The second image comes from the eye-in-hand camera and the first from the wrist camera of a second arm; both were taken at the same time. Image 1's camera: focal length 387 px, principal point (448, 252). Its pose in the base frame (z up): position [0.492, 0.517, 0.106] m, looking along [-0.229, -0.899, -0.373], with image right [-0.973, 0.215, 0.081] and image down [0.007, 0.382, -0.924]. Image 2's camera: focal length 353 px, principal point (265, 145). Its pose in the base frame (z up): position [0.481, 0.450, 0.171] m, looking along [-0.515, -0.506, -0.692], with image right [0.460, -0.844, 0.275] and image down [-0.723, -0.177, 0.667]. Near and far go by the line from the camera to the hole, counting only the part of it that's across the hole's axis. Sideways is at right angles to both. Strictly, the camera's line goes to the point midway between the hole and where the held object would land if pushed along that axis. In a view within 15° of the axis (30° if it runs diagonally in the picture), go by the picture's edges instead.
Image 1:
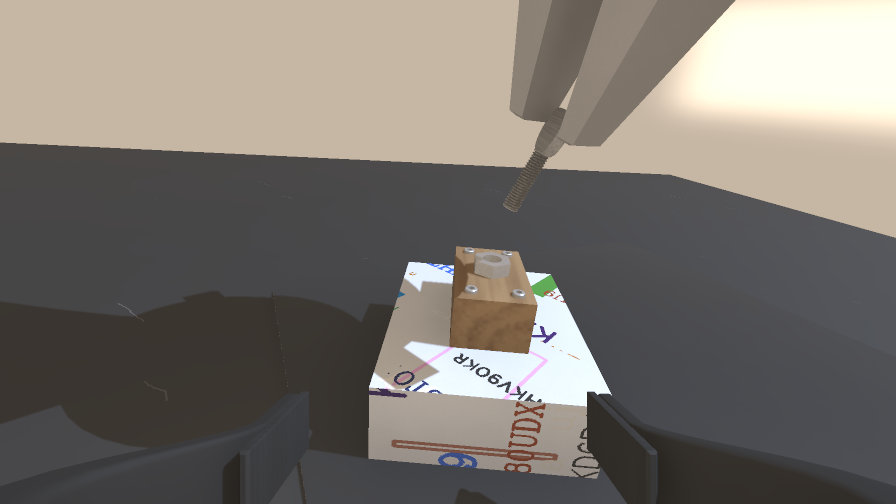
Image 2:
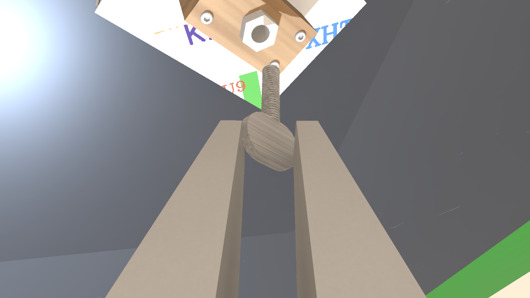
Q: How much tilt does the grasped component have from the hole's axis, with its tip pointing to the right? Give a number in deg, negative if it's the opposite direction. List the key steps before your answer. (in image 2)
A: Tip at (270, 70)
30 mm back along its center line: (270, 145)
If it were straight, that would be at (301, 126)
The difference has a component of 37.5 px to the left
At about 3.49 px/mm, that's 37.5 / 3.49 = 10.7 mm
Its back end leans asin(10.7 / 30) = 21° that way, so its tip points to the right
Answer: 21
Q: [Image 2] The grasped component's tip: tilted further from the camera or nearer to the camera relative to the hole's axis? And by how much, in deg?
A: Nearer, 5°
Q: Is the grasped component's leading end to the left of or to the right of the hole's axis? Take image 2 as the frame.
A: Left
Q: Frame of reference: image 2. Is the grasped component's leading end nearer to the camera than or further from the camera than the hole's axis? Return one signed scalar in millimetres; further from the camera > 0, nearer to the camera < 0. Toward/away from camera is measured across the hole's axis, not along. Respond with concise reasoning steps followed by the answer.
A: Image 2: tip at (270, 70), hole at (260, 34)
Image 1: tip at (509, 208), hole at (492, 258)
Let g be the gap along the axis, d the offset away from image 2's camera, and s the offset to the right in image 2
s ≈ -3.2 mm
In image 2 it looks 11.8 mm out along the axis: 0.5 g + 0.86 d + 0.02 s = 11.8
In image 1 it looks 18.7 mm out along the axis: 0.93 g + 0.37 d + 0.09 s = 18.7
Solving: g = 19.4 mm, d = 2.5 mm
Answer: 2.5
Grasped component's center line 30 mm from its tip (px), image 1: (555, 129)
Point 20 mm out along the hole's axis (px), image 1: (499, 206)
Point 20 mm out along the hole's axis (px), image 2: (276, 61)
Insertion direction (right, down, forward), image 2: [-0.27, -0.67, 0.69]
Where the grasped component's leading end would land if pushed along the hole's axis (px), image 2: (256, 43)
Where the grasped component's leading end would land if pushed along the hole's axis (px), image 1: (502, 258)
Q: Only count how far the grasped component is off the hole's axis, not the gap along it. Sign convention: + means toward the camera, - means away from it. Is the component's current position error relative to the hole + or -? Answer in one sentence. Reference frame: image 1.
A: The error is -.
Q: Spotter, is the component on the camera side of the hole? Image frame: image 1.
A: No
